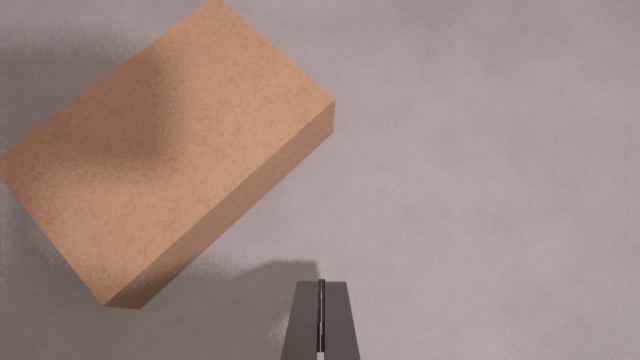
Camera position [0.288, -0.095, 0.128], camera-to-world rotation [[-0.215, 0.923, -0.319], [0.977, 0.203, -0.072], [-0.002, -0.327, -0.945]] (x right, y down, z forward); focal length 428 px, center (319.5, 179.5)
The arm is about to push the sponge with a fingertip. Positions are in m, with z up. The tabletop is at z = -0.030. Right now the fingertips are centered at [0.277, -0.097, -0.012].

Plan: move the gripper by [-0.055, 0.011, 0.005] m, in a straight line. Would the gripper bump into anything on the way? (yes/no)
no

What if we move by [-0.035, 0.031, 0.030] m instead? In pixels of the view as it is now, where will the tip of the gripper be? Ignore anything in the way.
[461, 179]
